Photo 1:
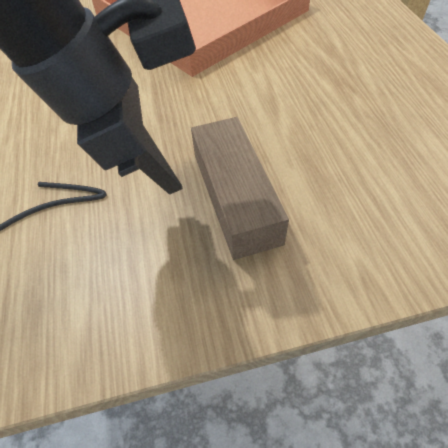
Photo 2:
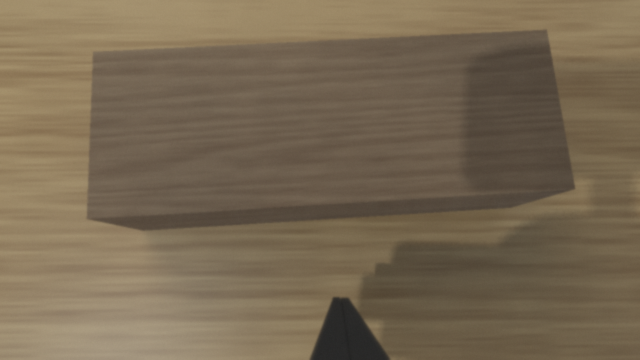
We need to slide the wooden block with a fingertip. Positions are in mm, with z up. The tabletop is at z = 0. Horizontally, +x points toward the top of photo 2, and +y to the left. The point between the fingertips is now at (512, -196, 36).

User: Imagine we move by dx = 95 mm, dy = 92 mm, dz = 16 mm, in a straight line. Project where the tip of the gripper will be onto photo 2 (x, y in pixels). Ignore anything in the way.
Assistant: (60, 24)

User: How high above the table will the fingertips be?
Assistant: 52 mm

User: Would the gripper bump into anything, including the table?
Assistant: Yes.

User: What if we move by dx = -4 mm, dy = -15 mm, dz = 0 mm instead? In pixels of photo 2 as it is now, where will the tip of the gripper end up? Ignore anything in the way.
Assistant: (386, 332)

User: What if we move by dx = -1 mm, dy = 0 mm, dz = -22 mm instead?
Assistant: (335, 315)

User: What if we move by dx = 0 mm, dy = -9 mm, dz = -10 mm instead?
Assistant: (362, 315)
